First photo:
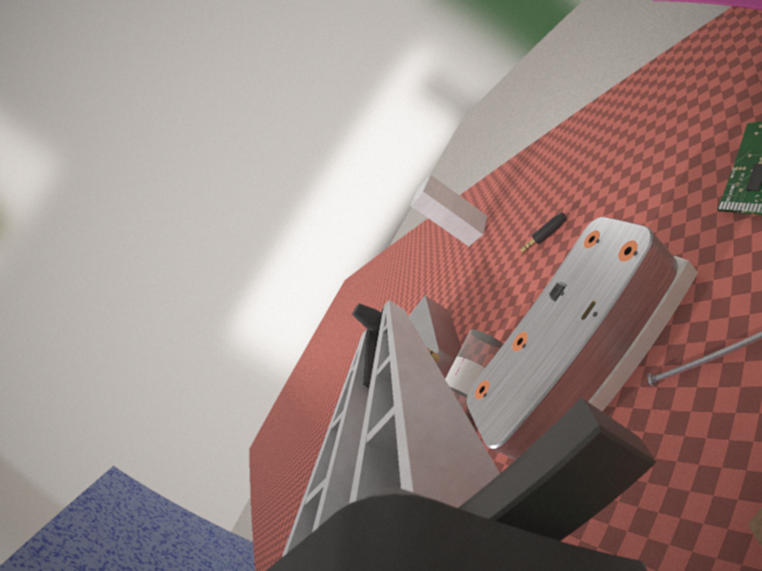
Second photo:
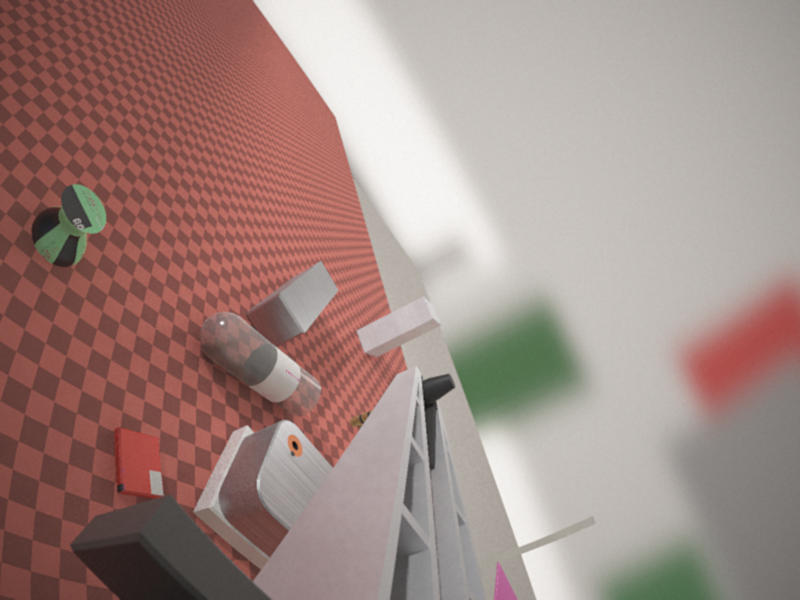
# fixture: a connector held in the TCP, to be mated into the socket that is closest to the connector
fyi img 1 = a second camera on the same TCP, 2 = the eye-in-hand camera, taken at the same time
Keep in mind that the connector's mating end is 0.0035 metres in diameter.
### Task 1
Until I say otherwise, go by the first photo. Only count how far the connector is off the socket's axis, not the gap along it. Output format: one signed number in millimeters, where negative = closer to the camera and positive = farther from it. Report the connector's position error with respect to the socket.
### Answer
1.0
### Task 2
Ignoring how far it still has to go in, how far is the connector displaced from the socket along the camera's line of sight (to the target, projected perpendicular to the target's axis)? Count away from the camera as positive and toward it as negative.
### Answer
+1.0 mm
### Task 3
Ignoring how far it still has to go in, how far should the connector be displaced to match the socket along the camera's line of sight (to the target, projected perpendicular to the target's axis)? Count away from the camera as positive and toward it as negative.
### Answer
-1.0 mm
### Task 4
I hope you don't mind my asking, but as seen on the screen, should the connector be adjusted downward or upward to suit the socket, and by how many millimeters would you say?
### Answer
Downward, 1.7 mm
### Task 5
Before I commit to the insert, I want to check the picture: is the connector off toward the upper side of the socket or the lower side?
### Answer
It's off toward the upper side in the picture.
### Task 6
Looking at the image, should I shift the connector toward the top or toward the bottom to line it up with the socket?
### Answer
Shift it toward the bottom of the image.
